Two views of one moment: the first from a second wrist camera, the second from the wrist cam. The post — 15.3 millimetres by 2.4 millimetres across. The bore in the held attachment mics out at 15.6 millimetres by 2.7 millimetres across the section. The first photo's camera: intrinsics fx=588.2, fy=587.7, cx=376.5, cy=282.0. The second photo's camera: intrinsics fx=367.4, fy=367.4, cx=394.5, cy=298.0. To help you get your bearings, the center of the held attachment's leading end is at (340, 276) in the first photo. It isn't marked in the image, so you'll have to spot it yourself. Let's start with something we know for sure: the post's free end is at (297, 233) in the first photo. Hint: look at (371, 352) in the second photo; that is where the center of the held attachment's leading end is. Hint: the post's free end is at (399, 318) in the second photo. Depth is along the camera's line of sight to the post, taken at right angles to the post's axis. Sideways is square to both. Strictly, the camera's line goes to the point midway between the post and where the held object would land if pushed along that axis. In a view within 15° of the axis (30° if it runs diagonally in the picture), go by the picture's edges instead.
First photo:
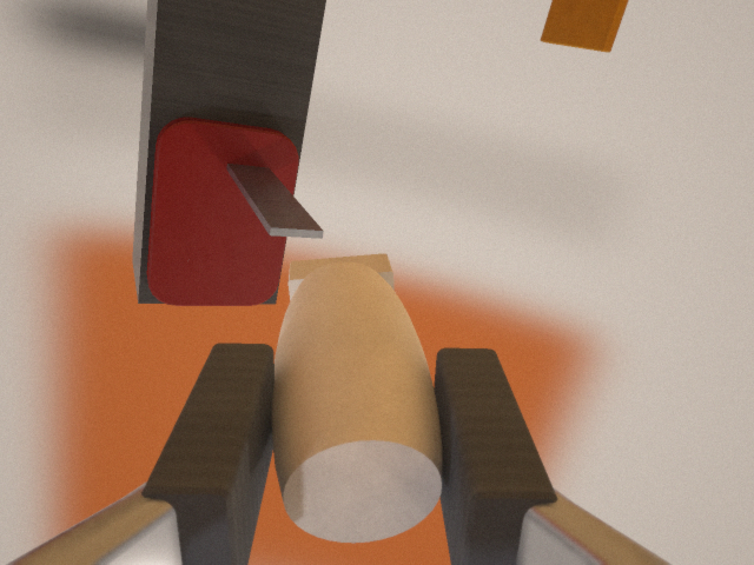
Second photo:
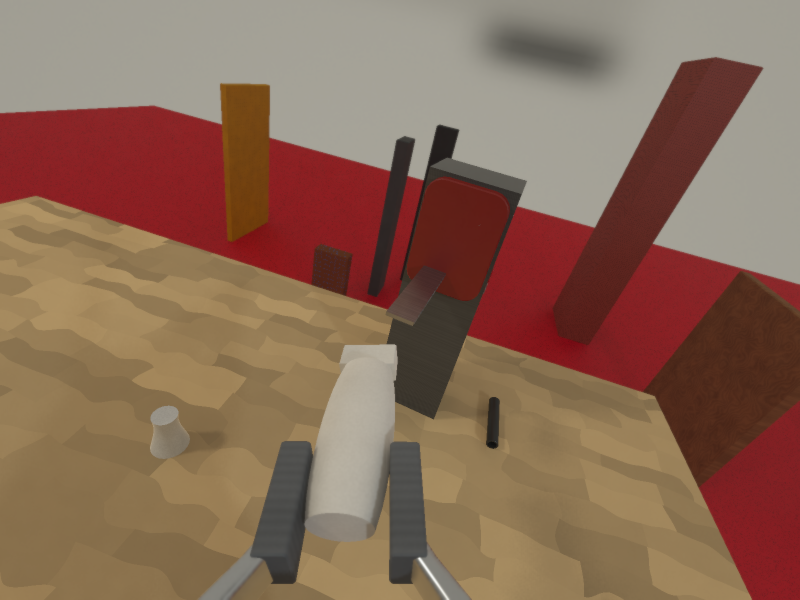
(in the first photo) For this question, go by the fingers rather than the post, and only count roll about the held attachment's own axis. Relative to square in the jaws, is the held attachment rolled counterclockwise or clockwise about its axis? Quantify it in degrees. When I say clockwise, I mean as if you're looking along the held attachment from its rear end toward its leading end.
counterclockwise, 5°
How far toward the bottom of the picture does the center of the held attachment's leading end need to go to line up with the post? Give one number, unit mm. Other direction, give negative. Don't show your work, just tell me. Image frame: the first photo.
0.8
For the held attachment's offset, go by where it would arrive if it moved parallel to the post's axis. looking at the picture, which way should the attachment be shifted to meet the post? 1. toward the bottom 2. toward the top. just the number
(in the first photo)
1
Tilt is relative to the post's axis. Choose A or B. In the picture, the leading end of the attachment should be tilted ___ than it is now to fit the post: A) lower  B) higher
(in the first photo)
B
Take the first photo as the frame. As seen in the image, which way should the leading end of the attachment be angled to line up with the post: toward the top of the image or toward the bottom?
top
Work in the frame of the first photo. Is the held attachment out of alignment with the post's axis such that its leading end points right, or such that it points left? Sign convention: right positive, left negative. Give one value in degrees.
17
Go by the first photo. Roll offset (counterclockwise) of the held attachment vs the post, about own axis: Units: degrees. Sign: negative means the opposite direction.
15
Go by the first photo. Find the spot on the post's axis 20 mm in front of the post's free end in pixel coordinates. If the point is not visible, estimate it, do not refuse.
(319, 262)
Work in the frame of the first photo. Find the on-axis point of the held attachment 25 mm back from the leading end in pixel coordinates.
(345, 324)
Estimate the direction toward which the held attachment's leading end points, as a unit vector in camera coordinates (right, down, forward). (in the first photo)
[-0.10, -0.39, 0.92]
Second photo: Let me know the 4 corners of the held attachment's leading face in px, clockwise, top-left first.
(344, 344), (396, 344), (397, 361), (347, 361)
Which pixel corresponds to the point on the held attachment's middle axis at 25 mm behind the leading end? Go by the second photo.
(363, 397)
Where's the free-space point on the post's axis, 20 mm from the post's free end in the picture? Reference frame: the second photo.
(383, 339)
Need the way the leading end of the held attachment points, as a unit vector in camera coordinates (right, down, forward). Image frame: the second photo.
[0.07, -0.55, 0.83]
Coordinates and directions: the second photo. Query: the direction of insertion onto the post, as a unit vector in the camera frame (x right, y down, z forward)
[0.37, -0.44, 0.82]
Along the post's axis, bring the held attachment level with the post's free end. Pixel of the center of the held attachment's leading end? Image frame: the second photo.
(396, 319)
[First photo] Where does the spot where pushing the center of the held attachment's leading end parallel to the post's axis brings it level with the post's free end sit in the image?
(303, 229)
